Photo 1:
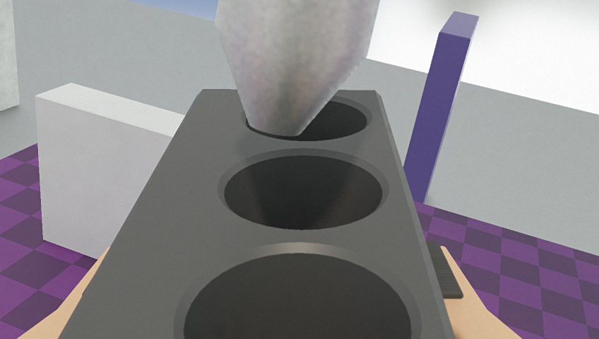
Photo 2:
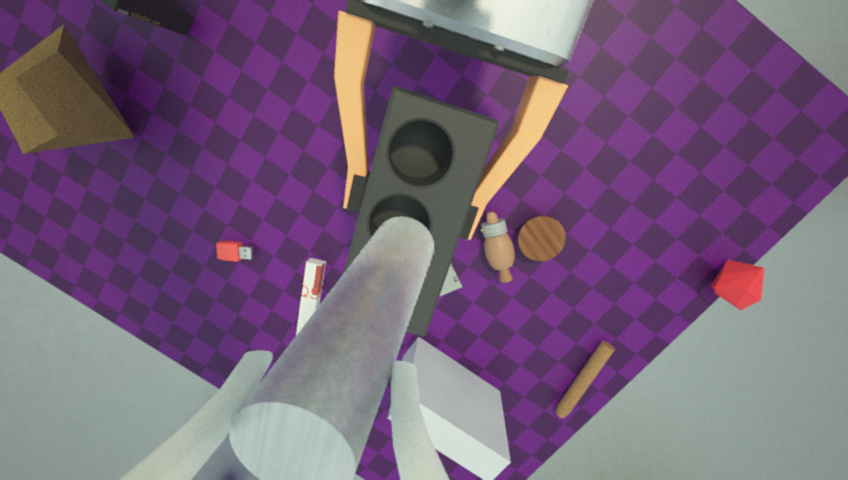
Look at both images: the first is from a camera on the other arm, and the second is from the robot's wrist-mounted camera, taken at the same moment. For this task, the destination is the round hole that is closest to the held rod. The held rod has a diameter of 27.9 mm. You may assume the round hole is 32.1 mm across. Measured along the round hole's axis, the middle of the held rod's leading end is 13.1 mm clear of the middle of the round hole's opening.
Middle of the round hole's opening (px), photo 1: (303, 183)
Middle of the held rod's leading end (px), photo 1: (274, 128)
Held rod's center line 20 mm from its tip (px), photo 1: (295, 21)
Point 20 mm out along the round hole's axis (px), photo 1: (303, 89)
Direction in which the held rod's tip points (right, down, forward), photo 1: [-0.20, 0.94, 0.29]
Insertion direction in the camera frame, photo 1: [0.00, 0.89, 0.45]
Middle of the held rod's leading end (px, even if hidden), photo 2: (411, 231)
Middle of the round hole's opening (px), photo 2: (399, 226)
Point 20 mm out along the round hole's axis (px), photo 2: (399, 237)
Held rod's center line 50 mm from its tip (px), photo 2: (384, 281)
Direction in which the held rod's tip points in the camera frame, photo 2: [0.17, -0.40, 0.90]
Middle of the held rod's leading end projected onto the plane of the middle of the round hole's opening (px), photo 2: (410, 224)
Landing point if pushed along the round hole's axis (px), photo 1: (276, 188)
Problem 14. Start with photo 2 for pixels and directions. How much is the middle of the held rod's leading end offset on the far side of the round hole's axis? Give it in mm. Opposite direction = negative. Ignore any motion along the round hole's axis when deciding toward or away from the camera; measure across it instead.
0
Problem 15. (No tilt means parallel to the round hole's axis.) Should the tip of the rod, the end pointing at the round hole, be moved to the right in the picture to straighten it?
No
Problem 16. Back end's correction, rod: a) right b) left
a
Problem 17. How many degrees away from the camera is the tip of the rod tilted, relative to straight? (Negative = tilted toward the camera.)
-5°
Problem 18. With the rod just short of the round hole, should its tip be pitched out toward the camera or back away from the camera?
Back away from the camera
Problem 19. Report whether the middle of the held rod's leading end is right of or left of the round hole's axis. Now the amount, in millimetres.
Right, 6 mm
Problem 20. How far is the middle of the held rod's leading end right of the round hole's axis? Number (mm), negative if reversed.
6
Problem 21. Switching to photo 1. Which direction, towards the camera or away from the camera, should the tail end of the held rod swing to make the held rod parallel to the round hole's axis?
Towards
